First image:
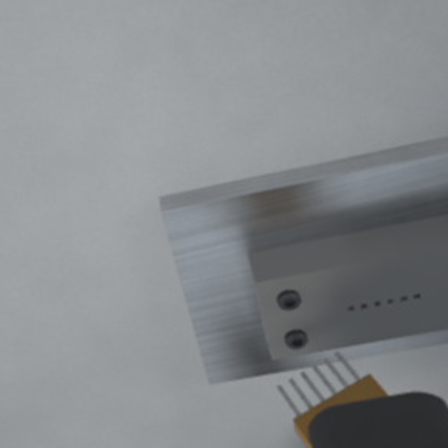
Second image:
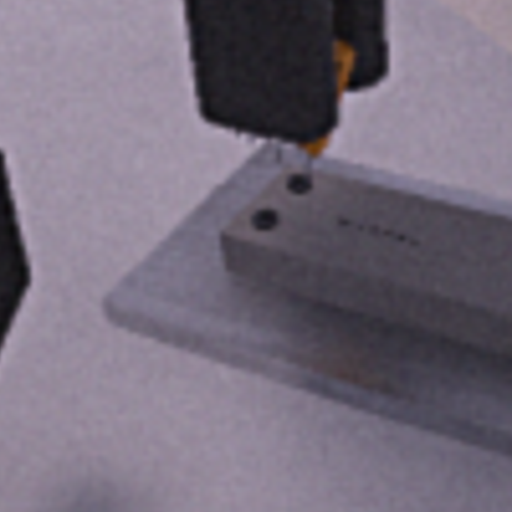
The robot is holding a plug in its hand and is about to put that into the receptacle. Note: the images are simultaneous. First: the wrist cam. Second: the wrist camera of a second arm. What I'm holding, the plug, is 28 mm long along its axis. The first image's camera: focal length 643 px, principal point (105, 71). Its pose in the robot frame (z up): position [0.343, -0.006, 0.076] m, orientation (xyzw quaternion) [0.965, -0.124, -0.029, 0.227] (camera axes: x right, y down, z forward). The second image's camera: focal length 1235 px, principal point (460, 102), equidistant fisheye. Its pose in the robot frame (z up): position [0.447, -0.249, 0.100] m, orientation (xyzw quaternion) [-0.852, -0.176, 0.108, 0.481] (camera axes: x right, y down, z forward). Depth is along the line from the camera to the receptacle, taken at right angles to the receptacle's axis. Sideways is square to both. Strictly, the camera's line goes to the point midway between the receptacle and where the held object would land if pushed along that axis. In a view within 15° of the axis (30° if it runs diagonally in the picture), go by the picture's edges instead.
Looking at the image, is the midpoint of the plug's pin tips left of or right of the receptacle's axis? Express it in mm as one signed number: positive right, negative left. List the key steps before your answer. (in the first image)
Tip at (307, 369), receptacle at (384, 303)
Gap along the axis ≈ 10.6 mm
Pushed straight in, it lands at (293, 323)
Its miss has a component of 92.4 px left
Scale that way ≈ 5.19 px/mm
Offset = 92.4 / 5.19 = 17.8 mm
Answer: -17.8
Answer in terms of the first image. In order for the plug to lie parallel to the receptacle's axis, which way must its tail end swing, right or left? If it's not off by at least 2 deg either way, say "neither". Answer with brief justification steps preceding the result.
Tip at (307, 369)
10 mm back along its center line: (344, 417)
If it were straight, that would be at (324, 420)
The difference has a component of 19.2 px right
At about 5.92 px/mm, that's 19.2 / 5.92 = 3.2 mm
Its tail end leans asin(3.2 / 10) = 19° that way, so its tip points left
Answer: left
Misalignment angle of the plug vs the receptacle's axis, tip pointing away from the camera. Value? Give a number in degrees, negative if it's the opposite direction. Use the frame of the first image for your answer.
-11
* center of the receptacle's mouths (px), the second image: (379, 231)
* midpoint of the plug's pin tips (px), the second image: (271, 155)
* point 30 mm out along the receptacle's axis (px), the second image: (368, 64)
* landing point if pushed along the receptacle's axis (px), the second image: (278, 209)
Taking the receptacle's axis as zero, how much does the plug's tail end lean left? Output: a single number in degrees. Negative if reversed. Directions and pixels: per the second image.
-13
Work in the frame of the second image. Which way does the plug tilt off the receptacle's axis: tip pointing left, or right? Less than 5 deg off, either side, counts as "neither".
left
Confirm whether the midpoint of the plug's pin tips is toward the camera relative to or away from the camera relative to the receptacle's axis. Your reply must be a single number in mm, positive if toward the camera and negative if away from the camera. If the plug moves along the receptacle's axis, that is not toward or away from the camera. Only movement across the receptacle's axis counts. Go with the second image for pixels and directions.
-8.5
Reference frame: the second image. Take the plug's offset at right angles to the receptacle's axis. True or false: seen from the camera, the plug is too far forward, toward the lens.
False
